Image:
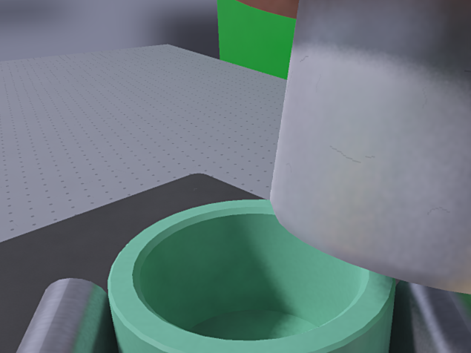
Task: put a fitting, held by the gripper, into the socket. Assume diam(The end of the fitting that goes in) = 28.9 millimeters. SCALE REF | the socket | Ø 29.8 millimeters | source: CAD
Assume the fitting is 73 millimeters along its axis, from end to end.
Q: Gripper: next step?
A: Tilt the fitting's back end 8.0° to the left and 11.4° nearer to the camera, pivoting on its tip. Shift the fitting 18.2 mm to the left and 9.9 mm further from the camera. Then guide it straight in.
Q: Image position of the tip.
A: [410, 231]
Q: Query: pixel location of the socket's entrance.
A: [249, 258]
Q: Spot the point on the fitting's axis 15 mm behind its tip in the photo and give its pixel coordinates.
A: [444, 79]
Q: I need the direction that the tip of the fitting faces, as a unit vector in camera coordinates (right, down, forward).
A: [-0.12, 0.96, 0.24]
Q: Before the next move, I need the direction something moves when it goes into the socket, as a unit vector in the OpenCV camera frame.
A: [0.05, 0.92, 0.40]
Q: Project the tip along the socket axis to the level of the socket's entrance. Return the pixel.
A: [400, 317]
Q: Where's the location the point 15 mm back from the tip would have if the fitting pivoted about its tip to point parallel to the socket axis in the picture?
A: [427, 81]
